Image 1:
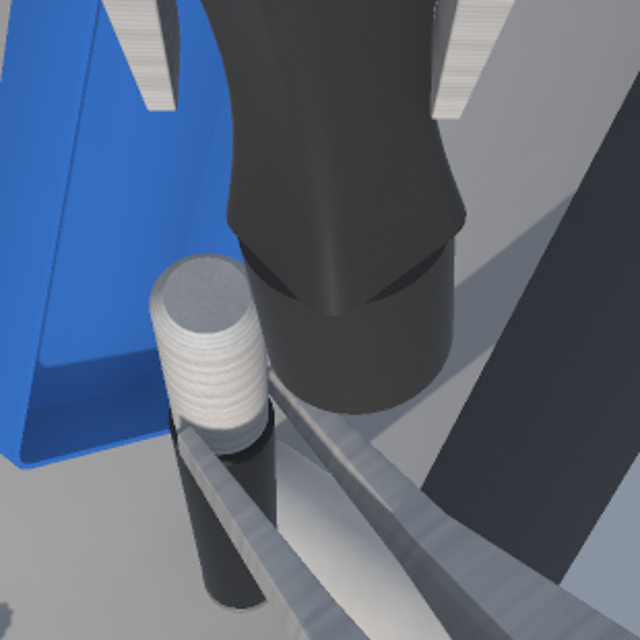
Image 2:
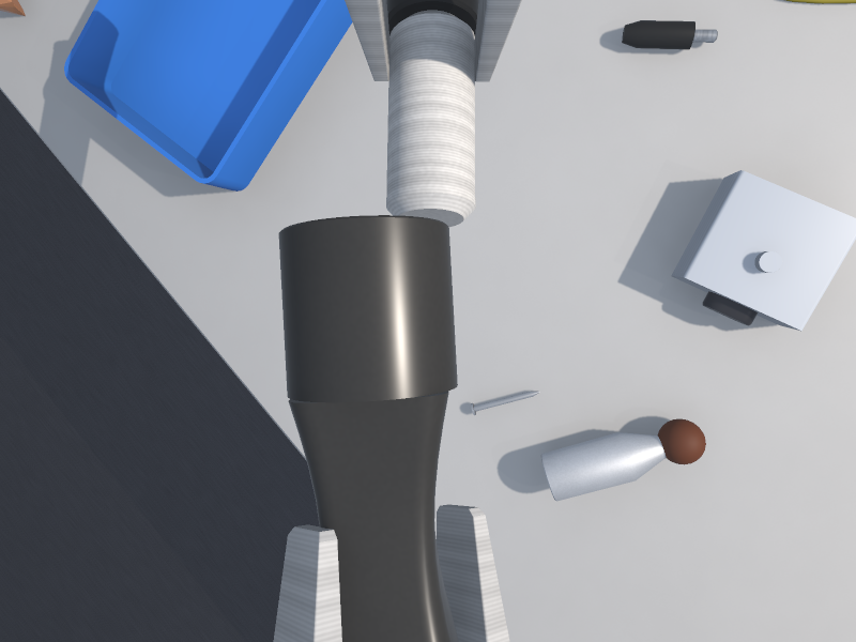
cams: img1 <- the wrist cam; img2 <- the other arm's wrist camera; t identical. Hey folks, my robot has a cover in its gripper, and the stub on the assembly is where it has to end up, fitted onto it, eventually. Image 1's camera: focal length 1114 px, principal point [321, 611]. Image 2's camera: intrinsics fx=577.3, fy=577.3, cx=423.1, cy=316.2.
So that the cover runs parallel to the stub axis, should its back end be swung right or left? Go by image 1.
Right
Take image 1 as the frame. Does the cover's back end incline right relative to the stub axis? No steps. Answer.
No
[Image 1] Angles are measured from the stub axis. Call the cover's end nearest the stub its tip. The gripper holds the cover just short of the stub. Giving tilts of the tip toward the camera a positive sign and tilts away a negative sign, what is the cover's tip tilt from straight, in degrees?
+4°
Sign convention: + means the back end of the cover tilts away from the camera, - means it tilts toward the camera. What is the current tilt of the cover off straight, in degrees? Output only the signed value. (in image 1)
+4
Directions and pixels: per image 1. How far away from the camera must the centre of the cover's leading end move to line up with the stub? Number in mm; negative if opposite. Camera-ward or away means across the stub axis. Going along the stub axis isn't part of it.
+10.5
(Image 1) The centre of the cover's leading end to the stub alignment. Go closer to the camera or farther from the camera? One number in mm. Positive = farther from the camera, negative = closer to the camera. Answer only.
+10.5
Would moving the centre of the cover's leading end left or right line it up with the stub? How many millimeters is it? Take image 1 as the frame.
19.5 mm left
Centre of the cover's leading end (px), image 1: [359, 333]
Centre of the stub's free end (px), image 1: [206, 295]
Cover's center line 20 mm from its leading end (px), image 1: [346, 225]
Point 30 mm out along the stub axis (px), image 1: [187, 138]
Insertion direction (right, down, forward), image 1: [-0.03, 0.28, 0.96]
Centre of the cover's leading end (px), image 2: [365, 230]
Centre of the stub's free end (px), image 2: [430, 219]
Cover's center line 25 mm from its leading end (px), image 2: [374, 411]
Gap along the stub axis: 8.0 mm
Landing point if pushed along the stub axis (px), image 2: [366, 175]
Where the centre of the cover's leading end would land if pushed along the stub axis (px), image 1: [355, 365]
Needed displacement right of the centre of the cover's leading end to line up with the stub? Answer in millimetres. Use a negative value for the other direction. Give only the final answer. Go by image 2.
+10.1
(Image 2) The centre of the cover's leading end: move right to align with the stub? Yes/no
Yes
